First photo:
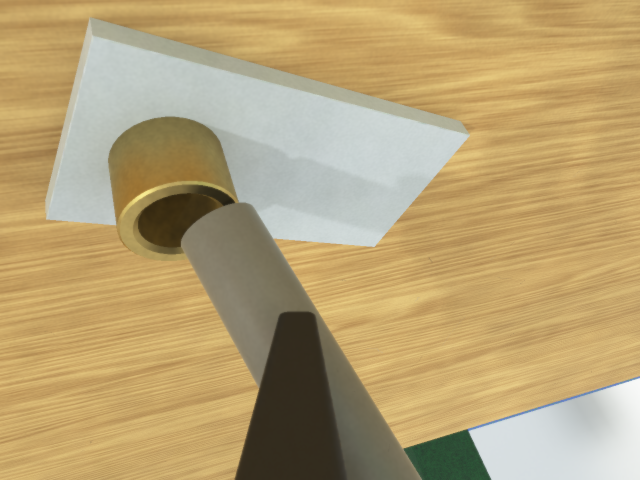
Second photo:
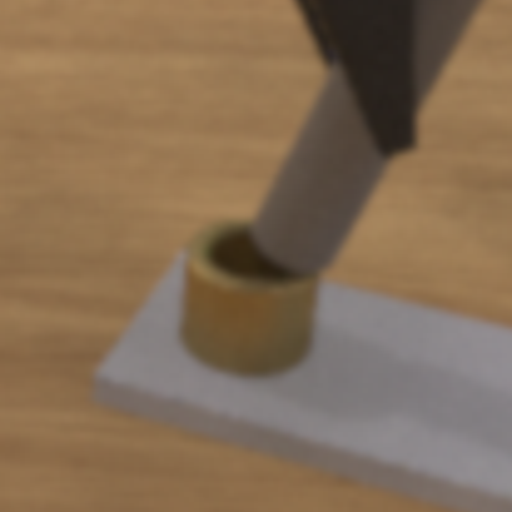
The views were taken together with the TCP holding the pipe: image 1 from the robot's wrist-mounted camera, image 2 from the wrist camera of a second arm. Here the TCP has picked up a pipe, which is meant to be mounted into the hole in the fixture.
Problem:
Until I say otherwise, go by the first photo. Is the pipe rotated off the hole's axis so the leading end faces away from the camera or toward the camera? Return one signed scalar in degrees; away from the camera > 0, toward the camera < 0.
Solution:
-12.0

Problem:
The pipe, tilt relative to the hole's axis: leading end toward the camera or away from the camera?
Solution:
Toward

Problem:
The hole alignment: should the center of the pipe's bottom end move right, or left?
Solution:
Left

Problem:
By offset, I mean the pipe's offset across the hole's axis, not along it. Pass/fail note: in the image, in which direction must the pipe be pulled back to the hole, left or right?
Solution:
Left

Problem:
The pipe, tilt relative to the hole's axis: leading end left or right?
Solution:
Left
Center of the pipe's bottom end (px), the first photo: [218, 228]
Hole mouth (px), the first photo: [181, 225]
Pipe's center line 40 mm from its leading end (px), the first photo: [338, 433]
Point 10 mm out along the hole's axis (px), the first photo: [191, 271]
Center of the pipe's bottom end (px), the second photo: [294, 239]
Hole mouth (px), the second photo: [254, 252]
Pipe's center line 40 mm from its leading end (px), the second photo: [399, 45]
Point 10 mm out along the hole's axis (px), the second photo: [260, 198]
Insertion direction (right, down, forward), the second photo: [-0.03, 0.86, 0.51]
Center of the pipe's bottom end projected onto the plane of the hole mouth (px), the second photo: [292, 252]
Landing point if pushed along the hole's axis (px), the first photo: [216, 218]
